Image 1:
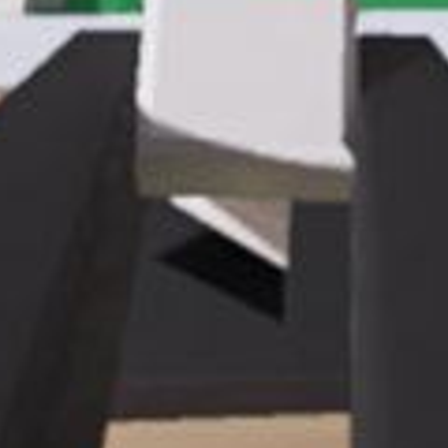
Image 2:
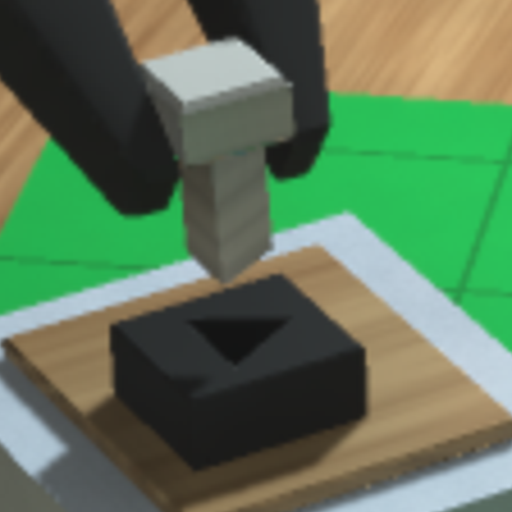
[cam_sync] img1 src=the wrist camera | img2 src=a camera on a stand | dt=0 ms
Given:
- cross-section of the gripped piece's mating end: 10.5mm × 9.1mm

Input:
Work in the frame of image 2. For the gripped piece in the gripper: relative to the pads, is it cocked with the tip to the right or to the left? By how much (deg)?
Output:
2° right
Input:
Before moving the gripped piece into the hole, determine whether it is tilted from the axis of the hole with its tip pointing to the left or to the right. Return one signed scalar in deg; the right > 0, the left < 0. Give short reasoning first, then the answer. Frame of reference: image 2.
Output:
Tip at (228, 267)
20 mm back along its center line: (214, 120)
If it were straight, that would be at (220, 121)
The difference has a component of 5.8 px to the left
At about 8.48 px/mm, that's 5.8 / 8.48 = 0.7 mm
Its top leans asin(0.7 / 20) = 2° that way, so its tip points to the right
Answer: 2
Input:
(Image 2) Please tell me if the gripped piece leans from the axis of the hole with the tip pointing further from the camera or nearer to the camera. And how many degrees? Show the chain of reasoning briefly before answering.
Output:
Tip at (228, 267)
20 mm back along its center line: (214, 120)
If it were straight, that would be at (220, 121)
The difference has a component of 1.6 px further from the camera
At about 4.02 px/mm, that's 1.6 / 4.02 = 0.4 mm
Its top leans asin(0.4 / 20) = 1° that way, so its tip points nearer to the camera
Answer: 1° nearer
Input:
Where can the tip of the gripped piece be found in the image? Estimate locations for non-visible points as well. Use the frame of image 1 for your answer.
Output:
(249, 205)
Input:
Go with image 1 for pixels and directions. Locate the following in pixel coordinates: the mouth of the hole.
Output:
(242, 253)
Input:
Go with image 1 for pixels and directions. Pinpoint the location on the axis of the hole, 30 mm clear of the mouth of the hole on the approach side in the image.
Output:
(232, 89)
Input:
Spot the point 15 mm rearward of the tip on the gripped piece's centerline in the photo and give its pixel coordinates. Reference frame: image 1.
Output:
(249, 127)
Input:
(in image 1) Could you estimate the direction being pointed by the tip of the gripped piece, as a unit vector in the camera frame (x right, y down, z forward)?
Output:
[-0.11, 0.49, 0.87]
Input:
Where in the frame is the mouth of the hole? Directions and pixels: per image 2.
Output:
(237, 334)
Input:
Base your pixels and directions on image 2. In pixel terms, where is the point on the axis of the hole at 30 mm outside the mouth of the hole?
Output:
(225, 117)
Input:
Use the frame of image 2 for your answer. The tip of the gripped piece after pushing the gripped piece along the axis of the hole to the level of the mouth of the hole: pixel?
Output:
(231, 336)
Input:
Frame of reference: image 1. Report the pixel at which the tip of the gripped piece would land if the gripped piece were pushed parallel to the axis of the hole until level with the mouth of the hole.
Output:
(251, 252)
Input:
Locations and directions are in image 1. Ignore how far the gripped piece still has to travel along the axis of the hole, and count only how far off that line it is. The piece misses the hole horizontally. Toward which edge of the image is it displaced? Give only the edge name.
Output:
right
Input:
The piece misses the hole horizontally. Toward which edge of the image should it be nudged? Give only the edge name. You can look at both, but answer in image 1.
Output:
left
